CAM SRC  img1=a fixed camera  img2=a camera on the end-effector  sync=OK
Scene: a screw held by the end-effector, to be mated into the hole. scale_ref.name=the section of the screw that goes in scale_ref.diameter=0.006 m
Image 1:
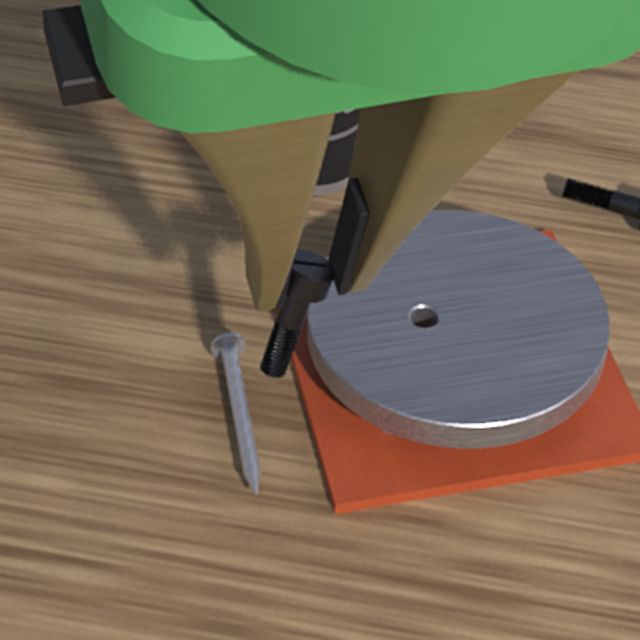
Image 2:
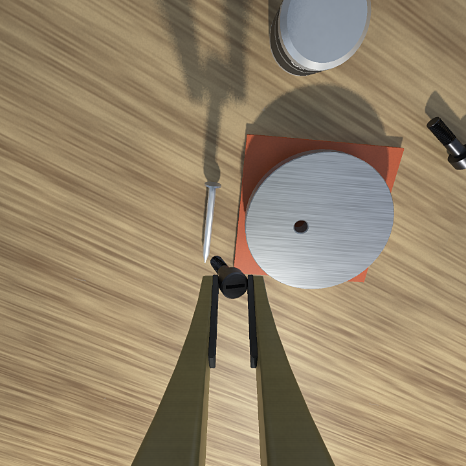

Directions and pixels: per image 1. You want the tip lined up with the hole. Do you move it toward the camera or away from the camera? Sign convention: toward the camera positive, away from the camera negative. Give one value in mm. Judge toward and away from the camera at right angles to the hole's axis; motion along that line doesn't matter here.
-27.3
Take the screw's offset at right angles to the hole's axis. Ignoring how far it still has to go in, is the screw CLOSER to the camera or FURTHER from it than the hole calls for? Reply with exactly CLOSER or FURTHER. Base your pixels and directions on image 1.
CLOSER
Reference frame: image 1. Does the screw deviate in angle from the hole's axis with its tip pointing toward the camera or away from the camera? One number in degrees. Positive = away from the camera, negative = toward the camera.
-14
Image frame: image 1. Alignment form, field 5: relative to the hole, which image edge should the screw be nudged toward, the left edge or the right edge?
Right edge
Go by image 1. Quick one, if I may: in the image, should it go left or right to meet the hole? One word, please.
right
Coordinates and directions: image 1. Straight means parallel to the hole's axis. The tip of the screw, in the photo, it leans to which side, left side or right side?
left
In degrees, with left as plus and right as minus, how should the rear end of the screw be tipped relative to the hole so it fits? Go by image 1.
+15°
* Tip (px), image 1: [272, 370]
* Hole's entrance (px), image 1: [424, 316]
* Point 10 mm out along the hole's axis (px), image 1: [427, 285]
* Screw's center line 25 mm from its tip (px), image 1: [305, 275]
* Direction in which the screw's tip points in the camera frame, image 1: [-0.31, 0.81, 0.49]
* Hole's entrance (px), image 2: [301, 226]
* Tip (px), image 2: [216, 261]
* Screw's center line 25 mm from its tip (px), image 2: [233, 283]
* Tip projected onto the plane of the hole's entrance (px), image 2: [216, 252]
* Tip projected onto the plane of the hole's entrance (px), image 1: [272, 396]
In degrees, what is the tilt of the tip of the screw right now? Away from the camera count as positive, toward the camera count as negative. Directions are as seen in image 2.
+4°
